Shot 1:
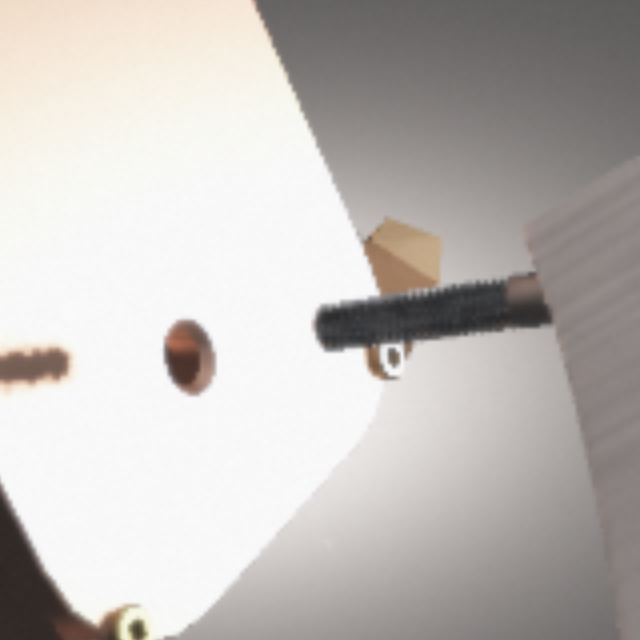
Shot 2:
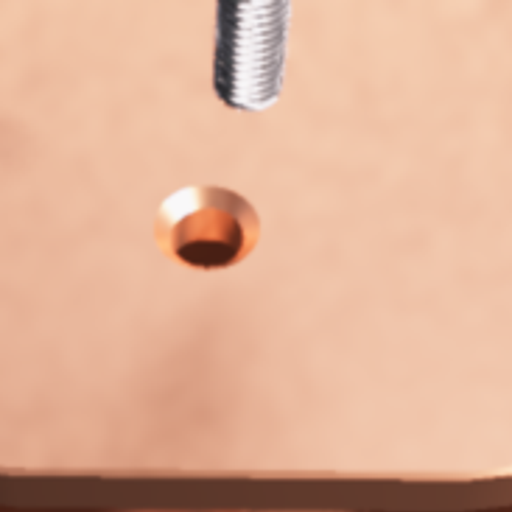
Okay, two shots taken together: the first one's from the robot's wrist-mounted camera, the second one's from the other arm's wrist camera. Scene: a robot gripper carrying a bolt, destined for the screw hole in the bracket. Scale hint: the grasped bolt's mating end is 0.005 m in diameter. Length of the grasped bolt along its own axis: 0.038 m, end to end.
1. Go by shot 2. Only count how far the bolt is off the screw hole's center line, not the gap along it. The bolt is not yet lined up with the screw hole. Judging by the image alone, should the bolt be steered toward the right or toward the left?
Toward the left
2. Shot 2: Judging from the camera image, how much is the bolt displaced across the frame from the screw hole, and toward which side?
2.6 mm toward the right
